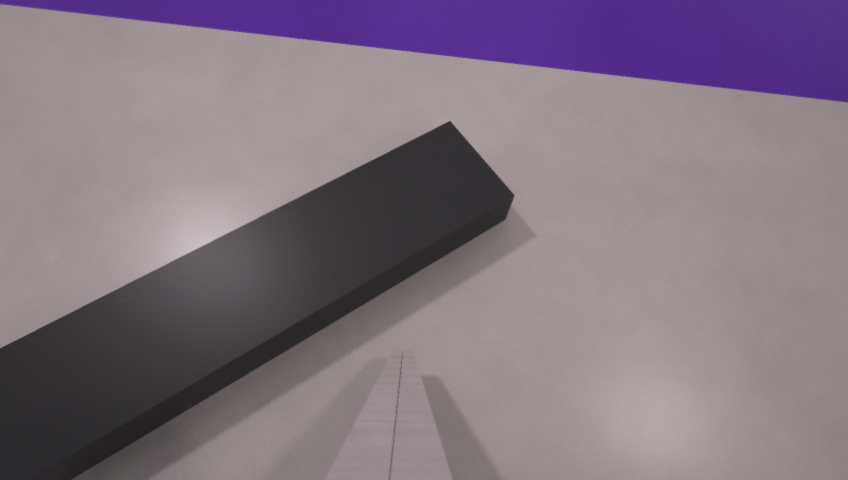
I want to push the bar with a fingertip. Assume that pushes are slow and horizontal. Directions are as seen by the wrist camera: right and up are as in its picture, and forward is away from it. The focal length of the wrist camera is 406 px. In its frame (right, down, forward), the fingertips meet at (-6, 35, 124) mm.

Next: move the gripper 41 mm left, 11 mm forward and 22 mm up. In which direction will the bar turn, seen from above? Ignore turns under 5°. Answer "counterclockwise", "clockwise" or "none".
none

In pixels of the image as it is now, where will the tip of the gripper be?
(281, 278)

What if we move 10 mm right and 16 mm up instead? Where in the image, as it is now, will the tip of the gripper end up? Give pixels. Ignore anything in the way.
(434, 302)

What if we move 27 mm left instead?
(313, 354)

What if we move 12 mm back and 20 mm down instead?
(400, 438)

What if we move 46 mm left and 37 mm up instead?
(252, 234)
